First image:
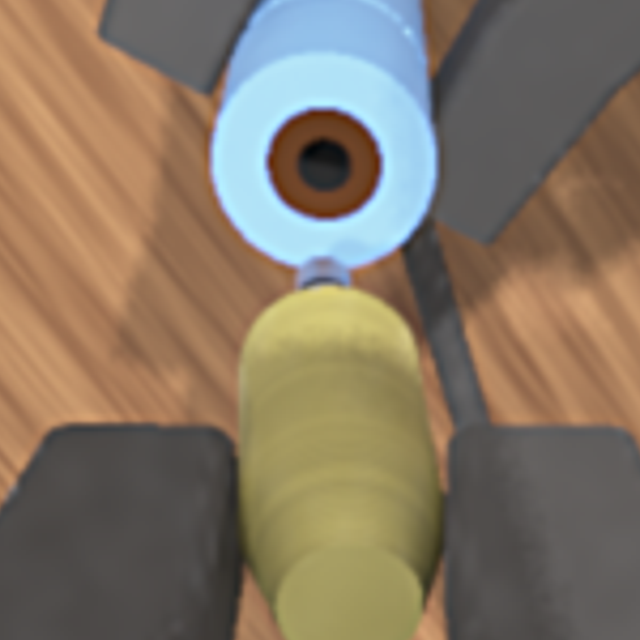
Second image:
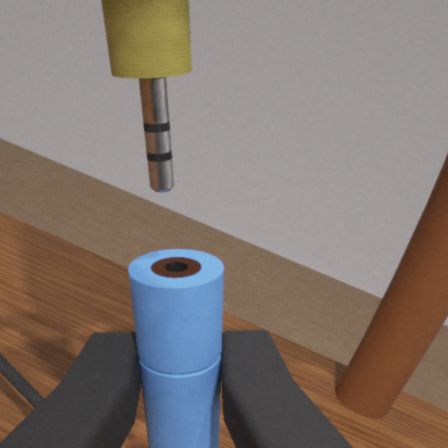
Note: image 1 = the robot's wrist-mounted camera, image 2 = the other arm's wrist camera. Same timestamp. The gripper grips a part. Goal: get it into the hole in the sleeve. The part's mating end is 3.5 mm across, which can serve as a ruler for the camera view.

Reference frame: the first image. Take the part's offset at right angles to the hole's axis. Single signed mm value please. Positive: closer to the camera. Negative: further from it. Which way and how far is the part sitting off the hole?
-3.6
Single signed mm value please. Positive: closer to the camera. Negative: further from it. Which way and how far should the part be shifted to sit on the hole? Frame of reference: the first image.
3.6
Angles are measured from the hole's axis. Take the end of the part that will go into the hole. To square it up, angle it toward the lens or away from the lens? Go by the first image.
Toward the lens
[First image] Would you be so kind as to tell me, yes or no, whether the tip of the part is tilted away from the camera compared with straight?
Yes
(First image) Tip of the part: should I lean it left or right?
Right.
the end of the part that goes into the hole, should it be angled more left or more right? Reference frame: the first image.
right
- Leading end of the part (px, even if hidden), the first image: (322, 278)
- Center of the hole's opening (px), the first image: (324, 165)
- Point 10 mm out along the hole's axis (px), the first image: (321, 221)
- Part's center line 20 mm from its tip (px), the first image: (333, 417)
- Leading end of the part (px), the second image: (162, 189)
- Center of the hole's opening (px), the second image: (176, 267)
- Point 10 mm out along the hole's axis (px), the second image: (173, 199)
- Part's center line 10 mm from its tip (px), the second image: (155, 109)
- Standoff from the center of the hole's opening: 10.5 mm
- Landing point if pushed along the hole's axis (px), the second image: (166, 259)
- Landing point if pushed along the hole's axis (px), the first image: (325, 216)
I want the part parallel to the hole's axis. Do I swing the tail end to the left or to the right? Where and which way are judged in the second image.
Right
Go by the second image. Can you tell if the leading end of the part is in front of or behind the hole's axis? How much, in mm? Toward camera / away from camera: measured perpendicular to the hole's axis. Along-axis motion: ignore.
Behind, 3.3 mm
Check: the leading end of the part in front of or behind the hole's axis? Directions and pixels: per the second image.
Behind
